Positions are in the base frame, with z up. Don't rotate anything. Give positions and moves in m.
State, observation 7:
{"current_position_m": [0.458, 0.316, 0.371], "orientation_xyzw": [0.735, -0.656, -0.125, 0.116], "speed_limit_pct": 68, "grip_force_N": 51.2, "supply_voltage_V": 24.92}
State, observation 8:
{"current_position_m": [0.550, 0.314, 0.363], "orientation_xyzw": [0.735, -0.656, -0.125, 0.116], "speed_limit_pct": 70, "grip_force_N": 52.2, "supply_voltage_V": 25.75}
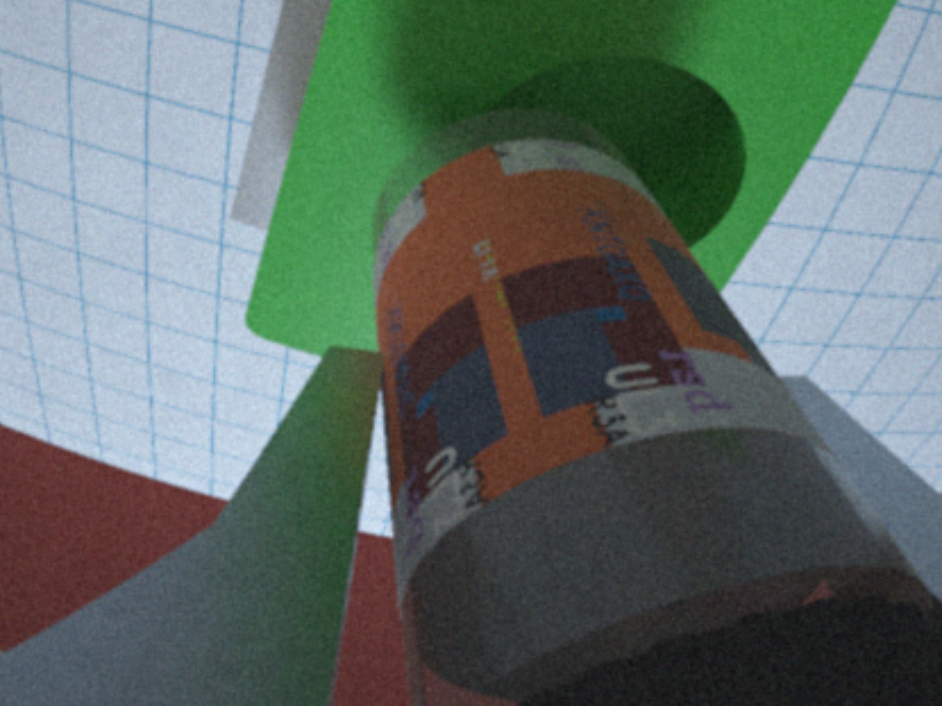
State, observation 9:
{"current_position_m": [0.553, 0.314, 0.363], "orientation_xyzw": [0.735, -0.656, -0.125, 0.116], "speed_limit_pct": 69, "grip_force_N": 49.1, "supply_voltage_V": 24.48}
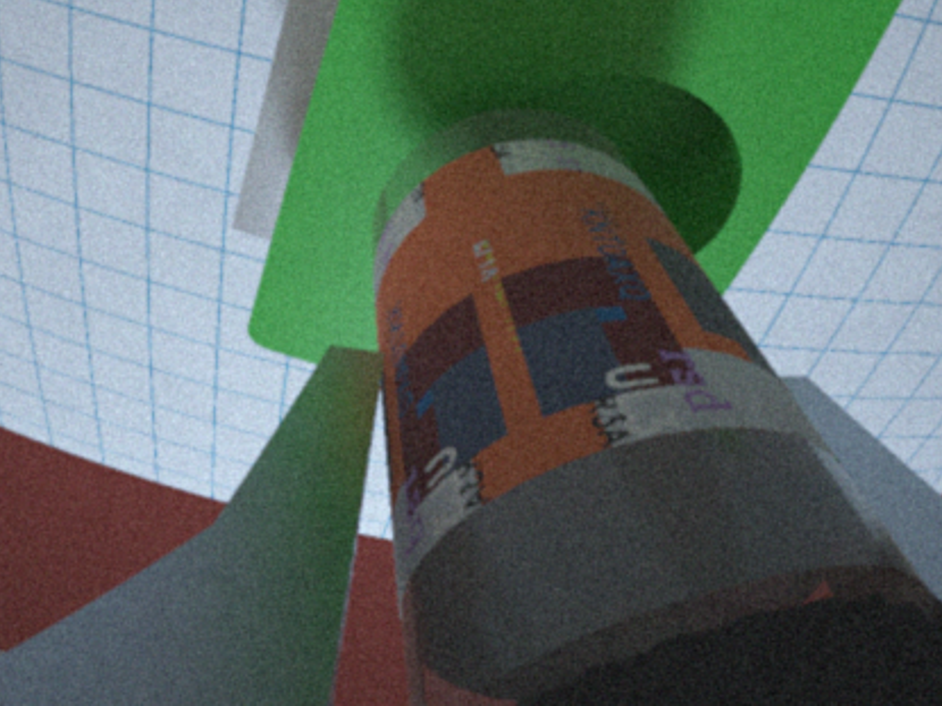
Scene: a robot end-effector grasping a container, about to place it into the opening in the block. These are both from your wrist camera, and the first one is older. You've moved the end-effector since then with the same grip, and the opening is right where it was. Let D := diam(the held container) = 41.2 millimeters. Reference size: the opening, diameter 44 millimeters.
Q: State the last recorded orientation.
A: [0.735, -0.656, -0.125, 0.116]
